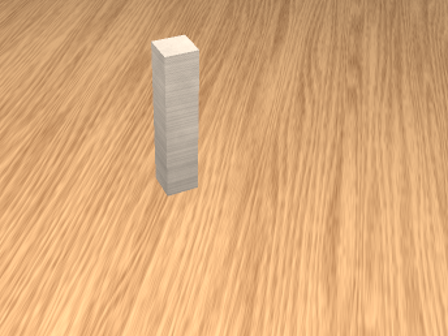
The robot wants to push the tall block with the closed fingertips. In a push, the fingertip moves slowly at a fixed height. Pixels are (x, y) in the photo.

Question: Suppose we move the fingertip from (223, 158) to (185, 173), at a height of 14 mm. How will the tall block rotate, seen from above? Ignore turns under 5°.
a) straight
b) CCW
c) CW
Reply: c
